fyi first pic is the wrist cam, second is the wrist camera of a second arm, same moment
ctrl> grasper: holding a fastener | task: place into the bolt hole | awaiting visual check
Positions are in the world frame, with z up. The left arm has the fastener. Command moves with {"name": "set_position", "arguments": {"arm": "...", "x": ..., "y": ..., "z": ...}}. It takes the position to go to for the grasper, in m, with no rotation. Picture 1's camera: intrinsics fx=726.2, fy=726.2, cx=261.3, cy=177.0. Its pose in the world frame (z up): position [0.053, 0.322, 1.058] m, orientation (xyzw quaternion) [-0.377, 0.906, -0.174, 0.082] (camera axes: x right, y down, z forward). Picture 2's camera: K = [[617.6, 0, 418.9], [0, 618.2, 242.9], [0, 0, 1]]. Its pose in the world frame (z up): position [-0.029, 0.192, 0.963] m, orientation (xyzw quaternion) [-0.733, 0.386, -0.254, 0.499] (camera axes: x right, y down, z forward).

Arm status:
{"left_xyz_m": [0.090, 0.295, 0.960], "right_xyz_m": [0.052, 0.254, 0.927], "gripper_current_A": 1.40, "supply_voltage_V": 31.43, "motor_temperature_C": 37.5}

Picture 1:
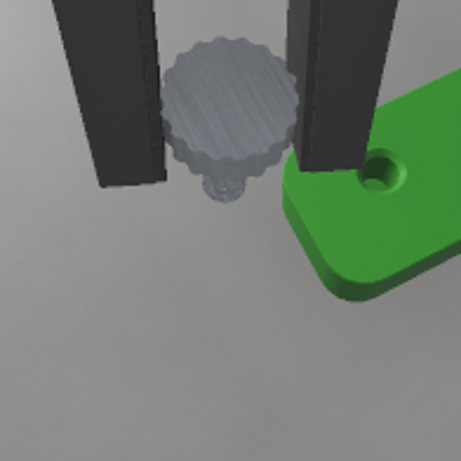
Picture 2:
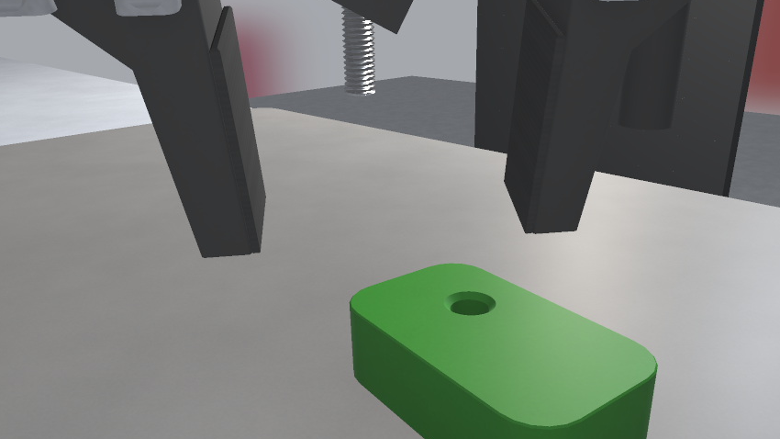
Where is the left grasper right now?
[0.090, 0.295, 0.960]

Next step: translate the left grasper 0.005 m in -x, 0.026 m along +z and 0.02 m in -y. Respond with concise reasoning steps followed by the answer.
Now at [0.090, 0.295, 0.960]
Move by [-0.005, -0.020, 0.026]
x: 0.090 - 0.005 = 0.085
y: 0.295 - 0.020 = 0.275
z: 0.960 + 0.026 = 0.986
Answer: {"name": "set_position", "arguments": {"arm": "left", "x": 0.085, "y": 0.275, "z": 0.986}}
